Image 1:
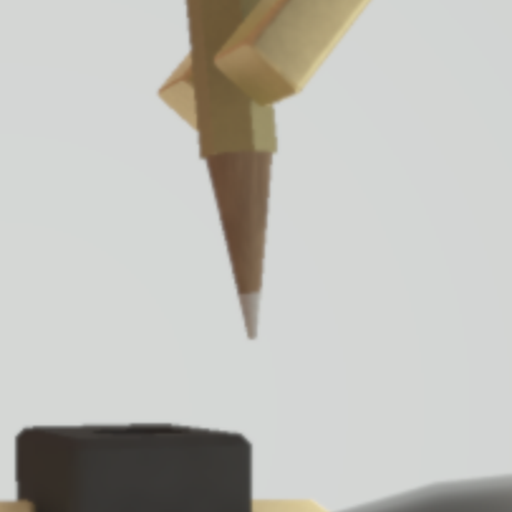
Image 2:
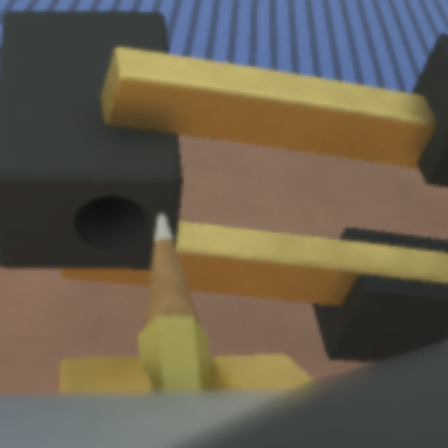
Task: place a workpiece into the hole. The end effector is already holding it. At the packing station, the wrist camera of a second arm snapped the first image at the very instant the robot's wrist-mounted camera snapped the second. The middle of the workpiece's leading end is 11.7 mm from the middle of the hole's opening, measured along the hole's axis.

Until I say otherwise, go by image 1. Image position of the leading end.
[252, 339]

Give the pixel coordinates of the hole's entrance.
[141, 431]

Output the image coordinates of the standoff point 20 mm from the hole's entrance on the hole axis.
[139, 277]

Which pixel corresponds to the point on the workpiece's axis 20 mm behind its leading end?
[241, 183]

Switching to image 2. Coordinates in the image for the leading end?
[161, 216]

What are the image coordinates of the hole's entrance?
[110, 223]

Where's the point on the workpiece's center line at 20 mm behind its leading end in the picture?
[171, 315]

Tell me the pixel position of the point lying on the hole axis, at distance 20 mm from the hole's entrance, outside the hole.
[113, 308]

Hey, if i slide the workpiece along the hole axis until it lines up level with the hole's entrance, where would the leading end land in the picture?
[157, 169]

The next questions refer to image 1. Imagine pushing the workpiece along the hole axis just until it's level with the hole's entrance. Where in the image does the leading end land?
[253, 431]

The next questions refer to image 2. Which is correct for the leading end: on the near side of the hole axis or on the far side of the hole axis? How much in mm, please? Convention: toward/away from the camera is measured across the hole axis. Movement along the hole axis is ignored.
12.1 mm to the near side

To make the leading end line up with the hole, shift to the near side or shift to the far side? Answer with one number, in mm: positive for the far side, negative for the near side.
+12.1

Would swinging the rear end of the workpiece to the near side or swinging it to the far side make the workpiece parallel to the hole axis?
near side

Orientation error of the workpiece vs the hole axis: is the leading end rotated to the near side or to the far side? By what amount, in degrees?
3.8 degrees to the near side

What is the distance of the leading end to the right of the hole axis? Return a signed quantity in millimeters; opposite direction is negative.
+8.4

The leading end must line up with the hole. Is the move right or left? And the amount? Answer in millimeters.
8.4 mm left

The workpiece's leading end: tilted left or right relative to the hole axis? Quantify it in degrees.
1.2 degrees left
